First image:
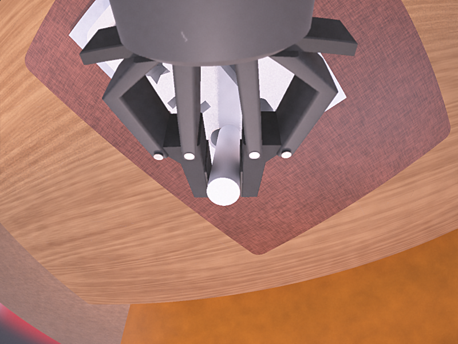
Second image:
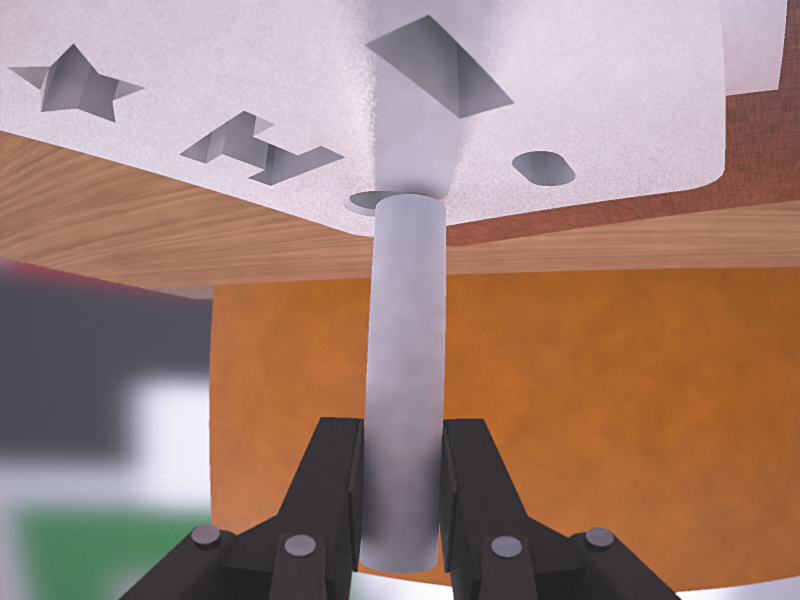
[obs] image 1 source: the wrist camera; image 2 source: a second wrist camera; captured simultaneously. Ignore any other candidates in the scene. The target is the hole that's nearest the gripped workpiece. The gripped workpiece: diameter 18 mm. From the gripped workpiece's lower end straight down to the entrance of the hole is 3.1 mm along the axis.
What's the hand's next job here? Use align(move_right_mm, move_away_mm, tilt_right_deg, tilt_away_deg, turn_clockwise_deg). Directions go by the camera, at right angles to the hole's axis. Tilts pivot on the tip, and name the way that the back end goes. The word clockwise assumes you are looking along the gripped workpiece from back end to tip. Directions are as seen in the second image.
align(-7.4, 5.5, 1, 6, 0)
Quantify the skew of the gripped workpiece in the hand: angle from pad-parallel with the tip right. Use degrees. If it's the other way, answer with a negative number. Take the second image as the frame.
+1
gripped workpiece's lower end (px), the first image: x=229, y=135
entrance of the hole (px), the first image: x=220, y=139
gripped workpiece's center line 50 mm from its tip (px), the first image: x=226, y=162
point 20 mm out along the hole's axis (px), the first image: x=219, y=150
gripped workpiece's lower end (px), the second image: x=410, y=210
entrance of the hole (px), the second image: x=382, y=205
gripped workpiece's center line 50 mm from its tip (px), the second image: x=404, y=410
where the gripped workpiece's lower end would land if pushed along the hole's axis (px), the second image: x=411, y=198
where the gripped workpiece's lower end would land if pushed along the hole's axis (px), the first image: x=229, y=133
